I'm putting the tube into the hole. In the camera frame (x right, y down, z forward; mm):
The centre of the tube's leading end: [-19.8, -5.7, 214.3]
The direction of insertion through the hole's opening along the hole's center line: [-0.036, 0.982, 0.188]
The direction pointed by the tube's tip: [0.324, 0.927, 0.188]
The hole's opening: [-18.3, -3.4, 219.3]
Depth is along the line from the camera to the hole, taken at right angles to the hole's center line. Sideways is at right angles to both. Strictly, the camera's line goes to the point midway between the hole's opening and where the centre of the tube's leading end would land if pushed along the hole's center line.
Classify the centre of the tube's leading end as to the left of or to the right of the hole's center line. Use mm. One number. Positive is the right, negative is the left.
-2
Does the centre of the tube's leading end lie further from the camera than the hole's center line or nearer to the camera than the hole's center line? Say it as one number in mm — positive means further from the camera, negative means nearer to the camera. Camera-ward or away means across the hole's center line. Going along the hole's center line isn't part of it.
-4
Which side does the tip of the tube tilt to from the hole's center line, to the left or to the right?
right
